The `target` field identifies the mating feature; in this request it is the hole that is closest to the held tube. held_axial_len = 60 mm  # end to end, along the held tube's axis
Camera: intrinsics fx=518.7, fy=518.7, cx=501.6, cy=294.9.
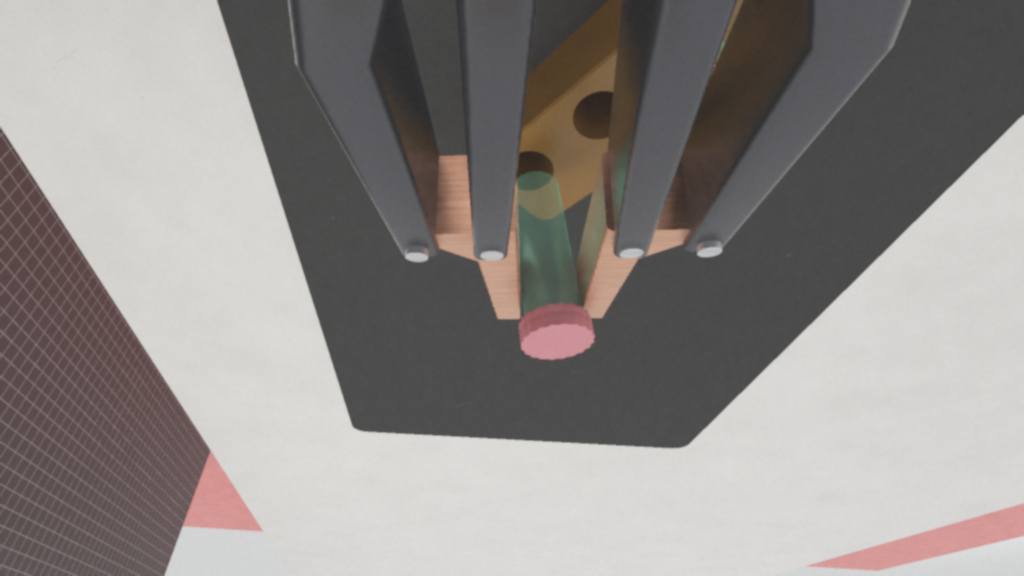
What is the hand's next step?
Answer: Tilt the held tube's tail end 5 degrees left and 4 degrees towards the camera, pivoting on its leading end. Move the held tube 1.7 mm left and 1.9 mm away from the camera. Then slide it straight in.
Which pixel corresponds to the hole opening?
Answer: [528, 171]
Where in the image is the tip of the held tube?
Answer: [534, 187]
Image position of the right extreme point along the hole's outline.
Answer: [553, 170]
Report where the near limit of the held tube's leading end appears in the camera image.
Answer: [533, 171]
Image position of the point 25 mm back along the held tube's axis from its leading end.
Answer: [542, 244]
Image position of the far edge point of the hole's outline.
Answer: [529, 190]
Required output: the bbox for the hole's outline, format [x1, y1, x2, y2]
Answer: [504, 151, 553, 190]
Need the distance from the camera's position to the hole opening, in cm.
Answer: 19.1 cm
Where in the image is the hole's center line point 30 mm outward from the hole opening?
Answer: [530, 231]
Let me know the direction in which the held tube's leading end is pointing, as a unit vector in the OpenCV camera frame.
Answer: [-0.07, -0.83, 0.55]
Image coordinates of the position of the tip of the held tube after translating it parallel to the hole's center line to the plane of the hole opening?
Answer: [533, 167]
